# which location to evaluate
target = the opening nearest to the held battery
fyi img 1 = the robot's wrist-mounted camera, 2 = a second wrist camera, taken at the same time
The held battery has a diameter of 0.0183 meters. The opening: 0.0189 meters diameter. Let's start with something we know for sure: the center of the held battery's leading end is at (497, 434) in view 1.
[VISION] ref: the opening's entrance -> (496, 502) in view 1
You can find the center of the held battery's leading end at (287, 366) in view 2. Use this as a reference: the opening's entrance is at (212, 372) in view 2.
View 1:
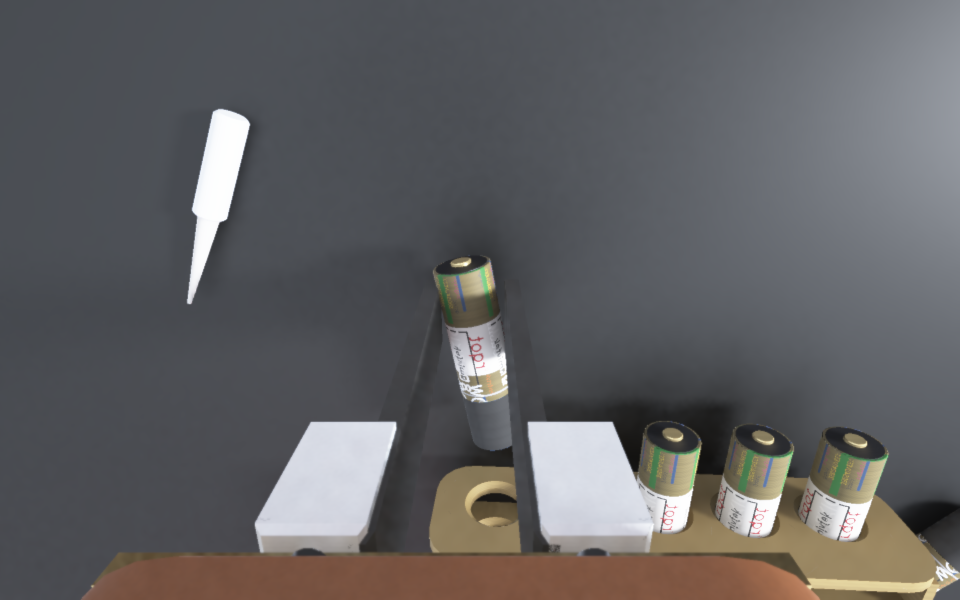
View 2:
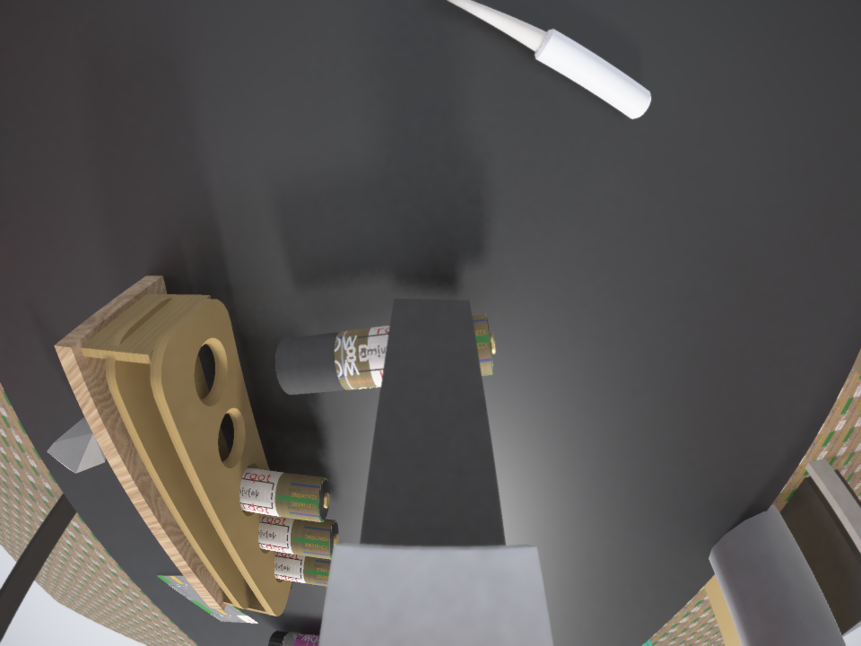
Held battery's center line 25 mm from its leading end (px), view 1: (485, 374)
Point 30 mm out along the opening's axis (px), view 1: (496, 434)
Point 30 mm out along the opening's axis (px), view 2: (295, 379)
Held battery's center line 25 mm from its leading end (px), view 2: (359, 359)
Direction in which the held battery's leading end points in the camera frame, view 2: [-0.99, 0.12, 0.11]
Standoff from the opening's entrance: 25.1 mm
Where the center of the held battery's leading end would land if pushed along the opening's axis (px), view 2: (220, 361)
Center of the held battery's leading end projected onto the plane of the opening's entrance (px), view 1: (497, 489)
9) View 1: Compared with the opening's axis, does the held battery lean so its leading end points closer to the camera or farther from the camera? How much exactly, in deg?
0°
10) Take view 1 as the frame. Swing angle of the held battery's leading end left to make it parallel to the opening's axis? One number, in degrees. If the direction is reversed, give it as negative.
11
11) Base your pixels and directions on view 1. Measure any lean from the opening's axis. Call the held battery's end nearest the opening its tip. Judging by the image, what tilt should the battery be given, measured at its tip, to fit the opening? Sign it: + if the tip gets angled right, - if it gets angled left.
-11°
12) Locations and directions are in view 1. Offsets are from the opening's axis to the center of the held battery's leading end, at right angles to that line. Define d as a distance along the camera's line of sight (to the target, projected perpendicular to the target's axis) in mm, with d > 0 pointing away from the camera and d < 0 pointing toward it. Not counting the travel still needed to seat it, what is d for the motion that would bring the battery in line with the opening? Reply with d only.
-6.8
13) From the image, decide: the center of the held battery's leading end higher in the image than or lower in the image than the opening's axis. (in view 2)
Higher
